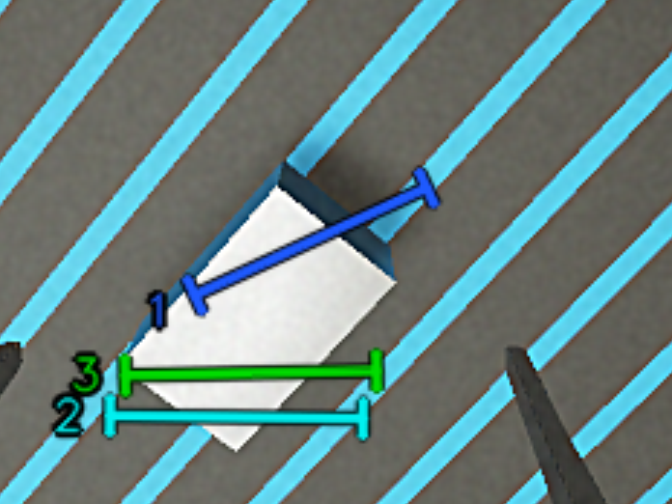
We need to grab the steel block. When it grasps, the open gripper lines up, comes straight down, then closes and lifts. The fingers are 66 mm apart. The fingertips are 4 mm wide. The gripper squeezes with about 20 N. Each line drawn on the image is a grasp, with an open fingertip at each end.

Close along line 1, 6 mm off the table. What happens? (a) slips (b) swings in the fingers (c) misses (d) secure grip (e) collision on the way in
e
